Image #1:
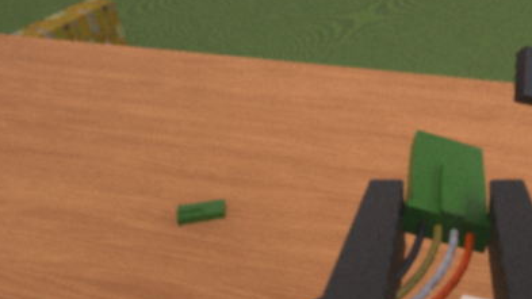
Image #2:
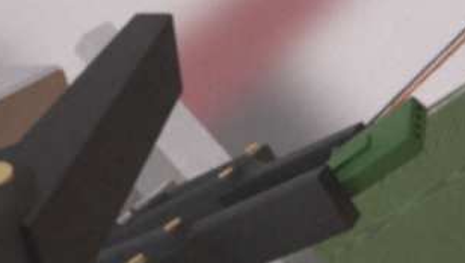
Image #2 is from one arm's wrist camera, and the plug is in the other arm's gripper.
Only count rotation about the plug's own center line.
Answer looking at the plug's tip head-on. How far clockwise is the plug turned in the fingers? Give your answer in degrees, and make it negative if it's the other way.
-19

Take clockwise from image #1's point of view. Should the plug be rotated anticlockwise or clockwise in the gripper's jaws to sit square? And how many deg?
19 degrees anticlockwise

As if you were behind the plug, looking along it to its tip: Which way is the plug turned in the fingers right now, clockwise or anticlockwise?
Clockwise

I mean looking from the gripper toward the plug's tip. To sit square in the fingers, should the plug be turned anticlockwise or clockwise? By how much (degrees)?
19 degrees anticlockwise
